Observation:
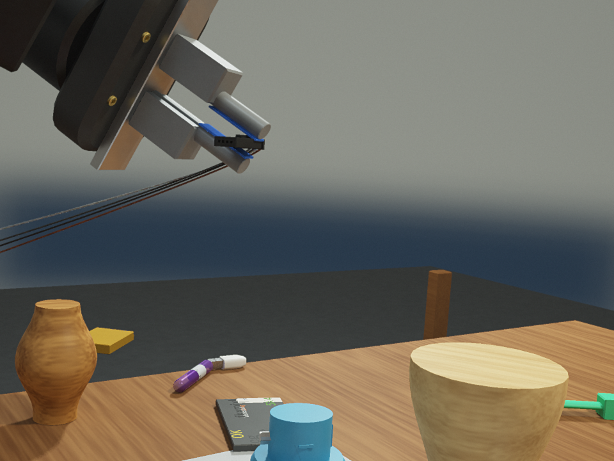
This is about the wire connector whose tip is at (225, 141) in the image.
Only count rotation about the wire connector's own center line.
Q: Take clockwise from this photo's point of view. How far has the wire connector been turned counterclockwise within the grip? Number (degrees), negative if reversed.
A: +30

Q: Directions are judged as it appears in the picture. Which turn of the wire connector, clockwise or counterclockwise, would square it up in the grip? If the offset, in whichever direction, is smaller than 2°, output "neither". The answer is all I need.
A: clockwise
